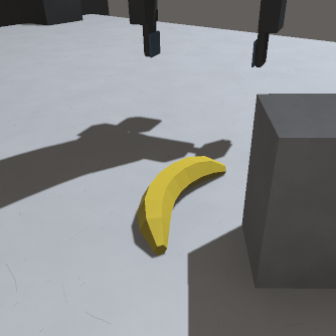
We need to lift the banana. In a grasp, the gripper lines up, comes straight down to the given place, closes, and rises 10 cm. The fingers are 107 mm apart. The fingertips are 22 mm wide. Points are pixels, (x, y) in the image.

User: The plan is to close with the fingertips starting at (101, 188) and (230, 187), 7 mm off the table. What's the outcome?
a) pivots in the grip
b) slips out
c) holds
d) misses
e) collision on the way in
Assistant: c
